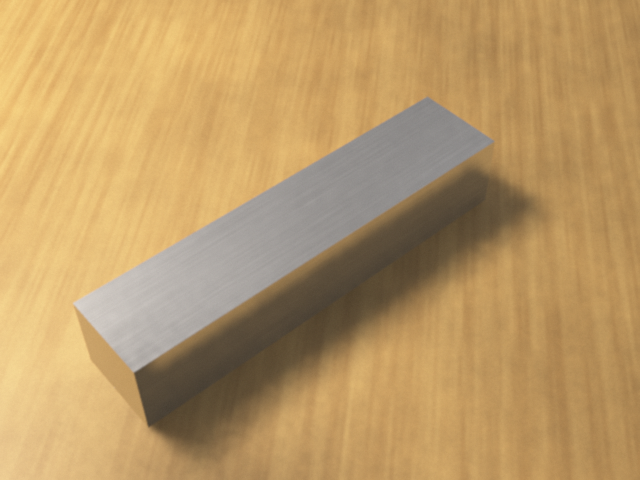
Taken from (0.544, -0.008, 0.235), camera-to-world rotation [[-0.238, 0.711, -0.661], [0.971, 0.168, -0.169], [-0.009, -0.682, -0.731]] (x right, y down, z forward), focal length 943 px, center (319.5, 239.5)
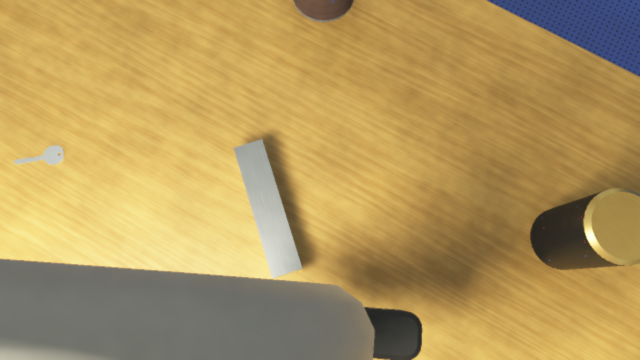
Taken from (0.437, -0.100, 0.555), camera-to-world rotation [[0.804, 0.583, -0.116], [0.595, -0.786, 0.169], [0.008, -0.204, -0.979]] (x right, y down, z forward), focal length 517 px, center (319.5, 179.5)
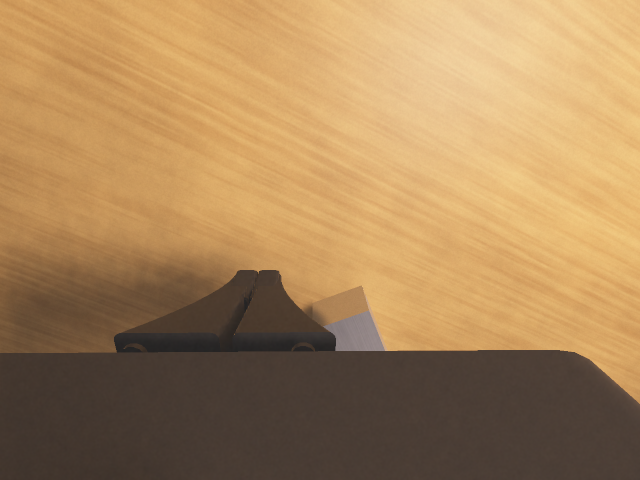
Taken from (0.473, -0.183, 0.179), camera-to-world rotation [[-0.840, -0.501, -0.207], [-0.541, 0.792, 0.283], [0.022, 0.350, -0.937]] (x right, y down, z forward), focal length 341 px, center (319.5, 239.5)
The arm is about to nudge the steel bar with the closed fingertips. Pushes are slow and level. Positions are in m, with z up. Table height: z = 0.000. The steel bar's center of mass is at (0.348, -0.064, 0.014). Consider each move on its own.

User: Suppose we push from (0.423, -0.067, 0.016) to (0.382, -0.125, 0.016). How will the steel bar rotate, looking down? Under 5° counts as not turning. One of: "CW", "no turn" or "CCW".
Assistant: CW

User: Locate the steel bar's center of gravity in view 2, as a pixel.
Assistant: (268, 208)

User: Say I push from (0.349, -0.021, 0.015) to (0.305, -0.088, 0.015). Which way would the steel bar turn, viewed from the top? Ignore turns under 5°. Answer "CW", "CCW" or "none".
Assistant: CCW

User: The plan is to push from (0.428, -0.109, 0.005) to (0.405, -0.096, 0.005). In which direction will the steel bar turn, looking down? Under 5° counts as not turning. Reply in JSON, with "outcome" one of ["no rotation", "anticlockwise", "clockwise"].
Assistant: {"outcome": "no rotation"}

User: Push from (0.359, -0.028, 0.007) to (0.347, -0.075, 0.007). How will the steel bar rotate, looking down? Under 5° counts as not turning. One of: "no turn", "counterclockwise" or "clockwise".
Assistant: no turn

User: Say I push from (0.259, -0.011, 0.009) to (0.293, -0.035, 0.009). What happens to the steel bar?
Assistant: It slides along with almost no turn.

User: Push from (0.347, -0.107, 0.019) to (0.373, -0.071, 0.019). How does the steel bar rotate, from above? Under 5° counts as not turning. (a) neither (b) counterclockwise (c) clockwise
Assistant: b

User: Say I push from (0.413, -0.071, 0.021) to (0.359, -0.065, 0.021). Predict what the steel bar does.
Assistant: It slides, and turns clockwise by about 15° (seen from above).

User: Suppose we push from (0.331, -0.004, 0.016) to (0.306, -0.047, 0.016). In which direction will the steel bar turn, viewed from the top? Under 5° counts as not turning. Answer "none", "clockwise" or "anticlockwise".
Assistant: anticlockwise

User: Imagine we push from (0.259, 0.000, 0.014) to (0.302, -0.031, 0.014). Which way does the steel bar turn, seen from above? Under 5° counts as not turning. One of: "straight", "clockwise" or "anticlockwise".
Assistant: straight

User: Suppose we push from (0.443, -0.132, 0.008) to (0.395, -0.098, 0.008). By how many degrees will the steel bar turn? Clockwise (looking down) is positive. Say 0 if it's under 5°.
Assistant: 0

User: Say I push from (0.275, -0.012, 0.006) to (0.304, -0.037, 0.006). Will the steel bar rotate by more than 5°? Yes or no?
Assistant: No
